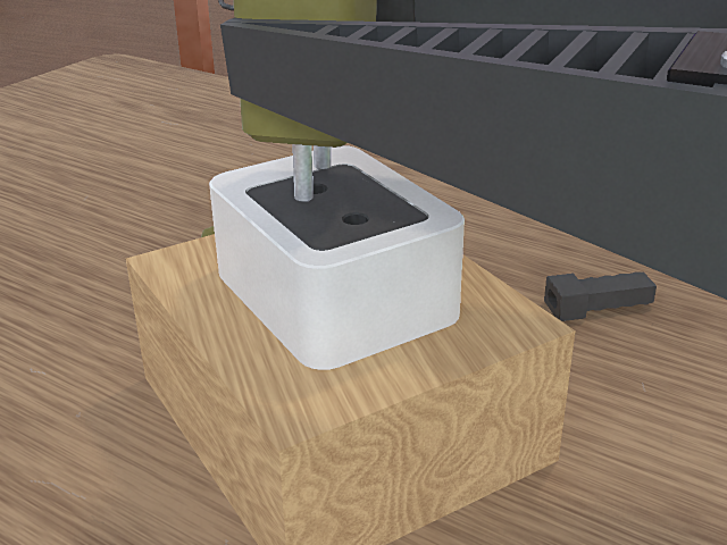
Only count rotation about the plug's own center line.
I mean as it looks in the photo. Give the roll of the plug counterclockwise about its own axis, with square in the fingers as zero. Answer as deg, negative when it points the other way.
18.2
